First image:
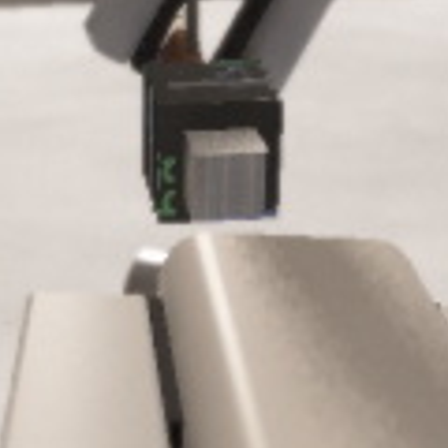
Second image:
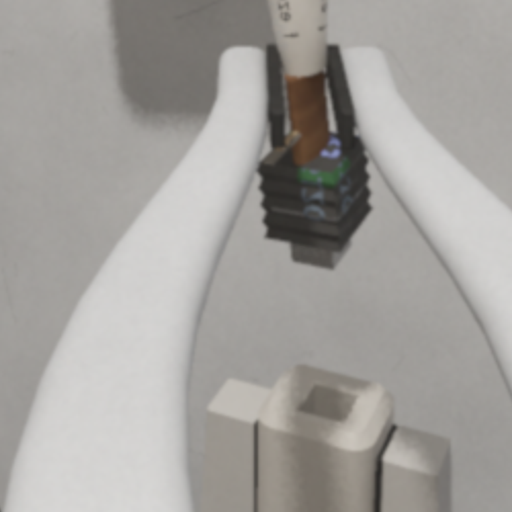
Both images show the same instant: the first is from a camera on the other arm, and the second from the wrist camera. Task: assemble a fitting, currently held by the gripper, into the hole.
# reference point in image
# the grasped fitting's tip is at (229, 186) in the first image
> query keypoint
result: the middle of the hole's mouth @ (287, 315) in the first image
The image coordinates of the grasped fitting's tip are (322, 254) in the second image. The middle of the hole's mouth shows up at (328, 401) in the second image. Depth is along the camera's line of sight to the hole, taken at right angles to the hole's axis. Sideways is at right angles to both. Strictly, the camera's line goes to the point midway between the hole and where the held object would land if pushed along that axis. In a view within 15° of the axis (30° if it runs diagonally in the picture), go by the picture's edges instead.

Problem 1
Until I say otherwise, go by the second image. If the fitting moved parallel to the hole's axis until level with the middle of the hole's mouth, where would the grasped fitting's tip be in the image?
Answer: (319, 402)
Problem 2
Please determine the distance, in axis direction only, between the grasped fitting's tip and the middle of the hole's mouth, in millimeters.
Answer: 28
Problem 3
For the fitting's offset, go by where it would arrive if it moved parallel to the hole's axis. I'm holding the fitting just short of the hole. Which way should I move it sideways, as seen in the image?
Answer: Right.
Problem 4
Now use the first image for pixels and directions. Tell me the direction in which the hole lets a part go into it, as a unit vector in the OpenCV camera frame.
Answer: [0.04, 0.42, -0.91]
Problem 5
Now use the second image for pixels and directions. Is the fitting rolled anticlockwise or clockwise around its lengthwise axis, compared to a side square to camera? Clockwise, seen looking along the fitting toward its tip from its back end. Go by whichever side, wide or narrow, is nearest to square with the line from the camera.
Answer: clockwise
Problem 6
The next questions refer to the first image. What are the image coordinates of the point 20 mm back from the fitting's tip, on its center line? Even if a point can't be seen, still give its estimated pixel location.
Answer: (197, 111)
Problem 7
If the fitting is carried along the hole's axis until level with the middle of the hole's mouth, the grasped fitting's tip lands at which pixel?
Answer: (271, 305)
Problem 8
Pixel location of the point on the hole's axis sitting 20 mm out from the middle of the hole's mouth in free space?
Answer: (254, 225)
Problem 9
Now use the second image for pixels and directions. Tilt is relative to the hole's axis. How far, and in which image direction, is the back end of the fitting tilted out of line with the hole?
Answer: 6° to the left
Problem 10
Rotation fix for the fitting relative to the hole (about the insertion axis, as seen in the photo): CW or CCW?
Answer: CCW
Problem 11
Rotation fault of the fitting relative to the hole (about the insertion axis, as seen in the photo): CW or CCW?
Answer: CW
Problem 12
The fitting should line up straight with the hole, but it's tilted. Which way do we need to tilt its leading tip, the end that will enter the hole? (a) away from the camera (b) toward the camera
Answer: b
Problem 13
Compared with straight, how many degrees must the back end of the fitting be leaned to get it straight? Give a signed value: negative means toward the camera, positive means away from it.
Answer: +3°
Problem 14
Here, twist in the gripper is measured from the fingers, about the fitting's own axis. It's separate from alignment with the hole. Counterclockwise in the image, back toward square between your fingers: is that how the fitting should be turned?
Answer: Yes
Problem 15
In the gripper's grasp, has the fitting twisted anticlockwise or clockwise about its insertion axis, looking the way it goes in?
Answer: Clockwise
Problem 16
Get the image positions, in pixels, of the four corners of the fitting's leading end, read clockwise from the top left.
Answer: (310, 238), (352, 246), (334, 271), (291, 262)
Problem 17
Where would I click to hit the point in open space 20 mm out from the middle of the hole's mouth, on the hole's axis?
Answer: (331, 297)
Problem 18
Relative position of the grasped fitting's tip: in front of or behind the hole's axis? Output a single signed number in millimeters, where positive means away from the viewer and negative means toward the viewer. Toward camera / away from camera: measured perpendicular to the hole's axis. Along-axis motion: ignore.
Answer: 0
